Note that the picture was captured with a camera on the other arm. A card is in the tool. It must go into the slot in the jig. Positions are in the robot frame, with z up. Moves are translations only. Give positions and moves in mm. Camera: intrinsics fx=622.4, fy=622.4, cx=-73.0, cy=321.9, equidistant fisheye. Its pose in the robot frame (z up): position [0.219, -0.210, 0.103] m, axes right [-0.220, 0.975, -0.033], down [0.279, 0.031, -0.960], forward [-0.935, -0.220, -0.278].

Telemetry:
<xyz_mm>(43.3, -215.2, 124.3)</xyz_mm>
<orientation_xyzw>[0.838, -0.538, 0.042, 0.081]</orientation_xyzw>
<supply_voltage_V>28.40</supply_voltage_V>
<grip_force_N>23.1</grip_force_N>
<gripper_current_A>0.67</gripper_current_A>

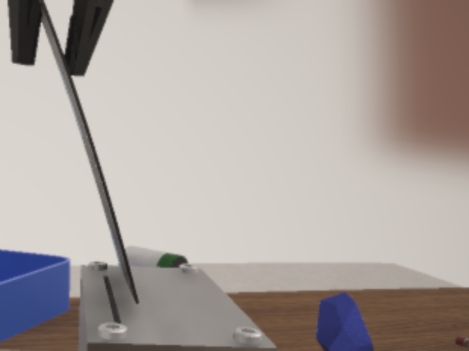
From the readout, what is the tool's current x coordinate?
43.3 mm

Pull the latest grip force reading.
23.1 N
